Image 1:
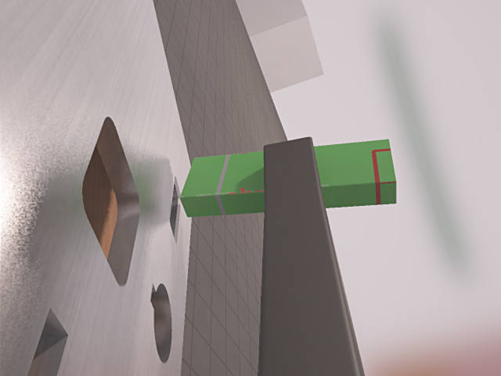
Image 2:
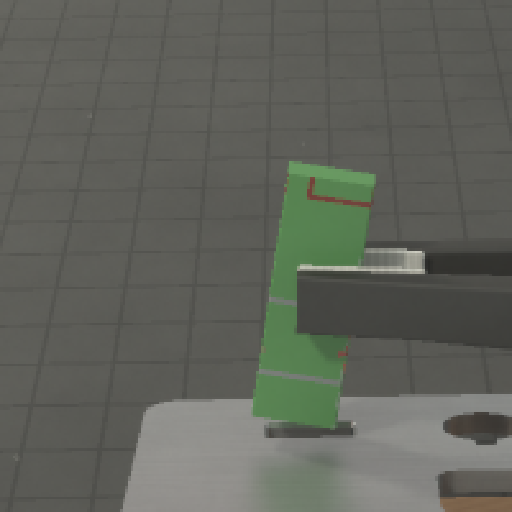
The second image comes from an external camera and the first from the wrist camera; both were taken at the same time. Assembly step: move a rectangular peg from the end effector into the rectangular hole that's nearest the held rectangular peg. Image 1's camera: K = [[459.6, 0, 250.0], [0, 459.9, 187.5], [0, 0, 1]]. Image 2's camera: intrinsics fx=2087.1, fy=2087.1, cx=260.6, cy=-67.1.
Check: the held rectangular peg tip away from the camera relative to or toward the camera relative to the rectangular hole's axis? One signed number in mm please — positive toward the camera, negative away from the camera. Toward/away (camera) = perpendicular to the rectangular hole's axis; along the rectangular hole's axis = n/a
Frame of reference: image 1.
0.9

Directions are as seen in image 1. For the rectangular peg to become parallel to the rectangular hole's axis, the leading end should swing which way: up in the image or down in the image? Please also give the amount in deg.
1° down

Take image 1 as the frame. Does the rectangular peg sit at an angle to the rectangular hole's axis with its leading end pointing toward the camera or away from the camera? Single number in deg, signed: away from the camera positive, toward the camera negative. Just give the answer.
12

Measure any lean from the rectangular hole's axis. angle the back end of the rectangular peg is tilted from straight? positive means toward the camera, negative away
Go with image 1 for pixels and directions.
+12°
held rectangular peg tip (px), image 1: (191, 186)
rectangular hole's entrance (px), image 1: (175, 208)
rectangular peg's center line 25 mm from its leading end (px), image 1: (270, 180)
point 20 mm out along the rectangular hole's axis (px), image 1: (239, 202)
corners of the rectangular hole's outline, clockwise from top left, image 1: (175, 177), (180, 197), (176, 242), (170, 222)
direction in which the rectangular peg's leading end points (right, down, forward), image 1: [-0.97, 0.08, 0.23]
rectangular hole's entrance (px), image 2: (310, 429)
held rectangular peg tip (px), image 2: (294, 414)
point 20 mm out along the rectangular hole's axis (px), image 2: (307, 347)
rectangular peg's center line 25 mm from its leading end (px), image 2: (309, 316)
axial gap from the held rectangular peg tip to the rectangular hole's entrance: 5.6 mm
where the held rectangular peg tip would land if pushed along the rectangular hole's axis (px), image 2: (294, 437)
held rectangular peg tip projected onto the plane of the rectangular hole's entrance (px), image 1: (173, 188)

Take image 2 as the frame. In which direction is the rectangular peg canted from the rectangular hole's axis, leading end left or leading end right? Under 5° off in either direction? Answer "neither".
left
